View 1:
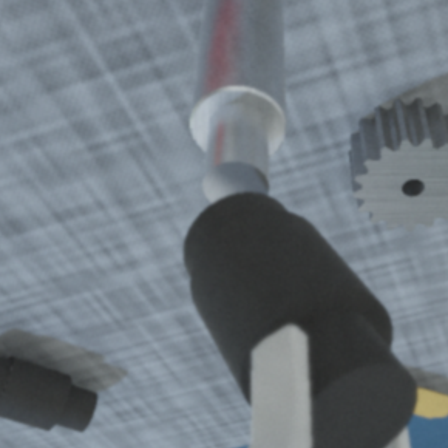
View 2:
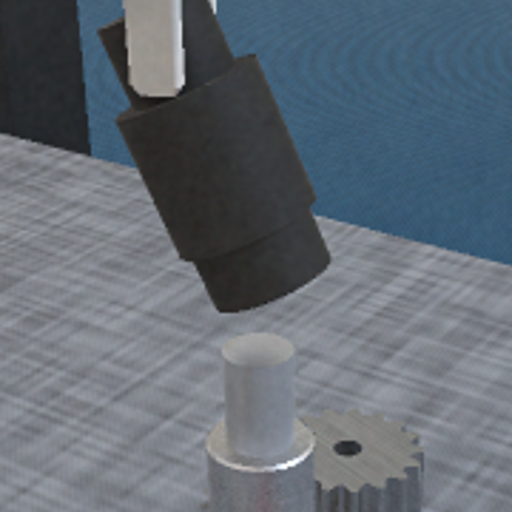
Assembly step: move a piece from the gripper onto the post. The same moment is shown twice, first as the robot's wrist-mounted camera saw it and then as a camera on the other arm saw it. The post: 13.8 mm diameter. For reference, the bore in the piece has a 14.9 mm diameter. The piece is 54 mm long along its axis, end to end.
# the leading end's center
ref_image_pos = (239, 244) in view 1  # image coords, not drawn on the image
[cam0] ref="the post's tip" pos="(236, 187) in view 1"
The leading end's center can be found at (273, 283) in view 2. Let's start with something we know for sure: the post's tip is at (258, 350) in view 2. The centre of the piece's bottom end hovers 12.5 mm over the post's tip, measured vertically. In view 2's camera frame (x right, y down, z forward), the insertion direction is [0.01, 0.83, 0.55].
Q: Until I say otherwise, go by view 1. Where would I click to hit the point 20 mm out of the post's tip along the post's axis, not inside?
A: (233, 255)
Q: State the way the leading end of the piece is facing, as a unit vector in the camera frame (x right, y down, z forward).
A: [-0.43, -0.53, 0.73]
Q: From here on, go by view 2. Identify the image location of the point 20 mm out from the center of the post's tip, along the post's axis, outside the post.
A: (255, 254)
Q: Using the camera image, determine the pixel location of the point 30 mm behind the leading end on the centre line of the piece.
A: (206, 135)
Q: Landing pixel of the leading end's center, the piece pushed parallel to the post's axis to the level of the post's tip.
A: (274, 341)
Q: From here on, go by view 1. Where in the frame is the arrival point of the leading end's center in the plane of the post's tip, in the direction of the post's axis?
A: (241, 203)
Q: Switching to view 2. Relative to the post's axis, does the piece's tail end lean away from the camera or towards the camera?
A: Away
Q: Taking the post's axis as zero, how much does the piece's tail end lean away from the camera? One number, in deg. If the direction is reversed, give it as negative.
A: 11
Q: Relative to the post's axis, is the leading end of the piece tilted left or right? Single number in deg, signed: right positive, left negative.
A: 23
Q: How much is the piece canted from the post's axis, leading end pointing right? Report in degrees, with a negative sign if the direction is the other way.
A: 23
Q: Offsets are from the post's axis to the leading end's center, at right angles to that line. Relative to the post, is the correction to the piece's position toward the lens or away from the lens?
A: Toward the lens
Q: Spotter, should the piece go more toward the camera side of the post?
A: Yes
